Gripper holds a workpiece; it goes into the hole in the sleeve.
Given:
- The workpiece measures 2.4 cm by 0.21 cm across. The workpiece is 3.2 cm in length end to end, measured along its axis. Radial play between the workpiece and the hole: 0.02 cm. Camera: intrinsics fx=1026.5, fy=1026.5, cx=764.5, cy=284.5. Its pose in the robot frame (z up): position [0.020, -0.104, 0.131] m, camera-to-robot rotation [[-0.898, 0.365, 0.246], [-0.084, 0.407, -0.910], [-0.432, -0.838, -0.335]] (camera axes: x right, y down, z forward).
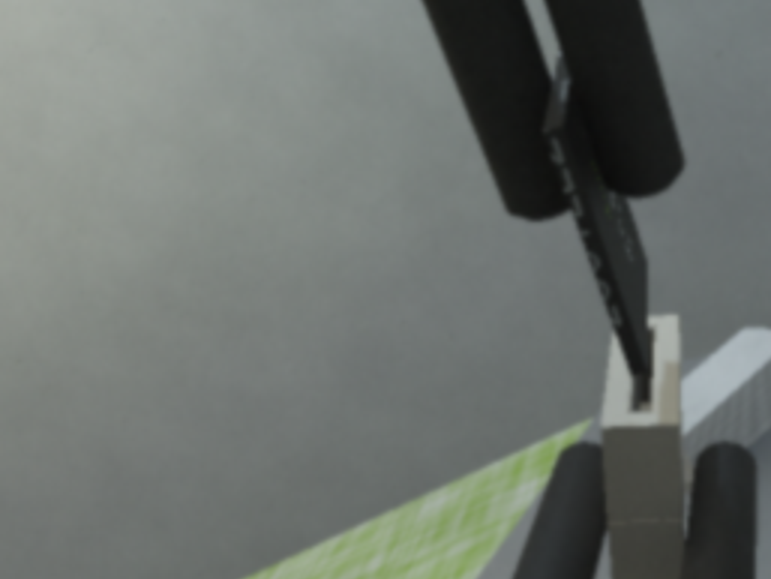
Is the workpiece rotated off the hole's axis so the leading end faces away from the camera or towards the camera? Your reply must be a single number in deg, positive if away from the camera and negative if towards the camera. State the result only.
10

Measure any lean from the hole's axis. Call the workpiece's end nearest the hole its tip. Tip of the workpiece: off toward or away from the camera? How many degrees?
Away, 10°

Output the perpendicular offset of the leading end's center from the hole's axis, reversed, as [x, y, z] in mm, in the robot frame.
[1.1, -6.3, 0.4]

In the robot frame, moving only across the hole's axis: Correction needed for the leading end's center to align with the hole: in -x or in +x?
+x

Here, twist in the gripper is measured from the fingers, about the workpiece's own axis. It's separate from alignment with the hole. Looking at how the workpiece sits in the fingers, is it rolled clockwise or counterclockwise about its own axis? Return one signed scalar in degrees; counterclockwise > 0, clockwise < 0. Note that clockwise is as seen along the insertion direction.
0

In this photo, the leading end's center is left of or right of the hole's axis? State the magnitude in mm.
0.2 mm left

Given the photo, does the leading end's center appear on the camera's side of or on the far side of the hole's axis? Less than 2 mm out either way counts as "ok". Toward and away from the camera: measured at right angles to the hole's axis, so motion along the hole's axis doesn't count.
Camera's side

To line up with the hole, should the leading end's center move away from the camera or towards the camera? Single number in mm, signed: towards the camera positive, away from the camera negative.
-6.4

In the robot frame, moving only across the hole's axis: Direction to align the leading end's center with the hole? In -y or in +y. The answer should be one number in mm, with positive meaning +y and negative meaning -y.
-6.3

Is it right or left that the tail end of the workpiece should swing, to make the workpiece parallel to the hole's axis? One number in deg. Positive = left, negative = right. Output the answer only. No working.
-13
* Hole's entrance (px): [643, 365]
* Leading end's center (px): [640, 315]
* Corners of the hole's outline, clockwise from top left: [637, 326], [655, 325], [651, 410], [630, 411]
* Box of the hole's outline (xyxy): [630, 325, 655, 411]
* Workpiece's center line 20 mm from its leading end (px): [593, 177]
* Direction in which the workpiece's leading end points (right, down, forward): [0.20, 0.80, 0.56]
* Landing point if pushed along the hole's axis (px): [643, 388]
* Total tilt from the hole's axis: 17°
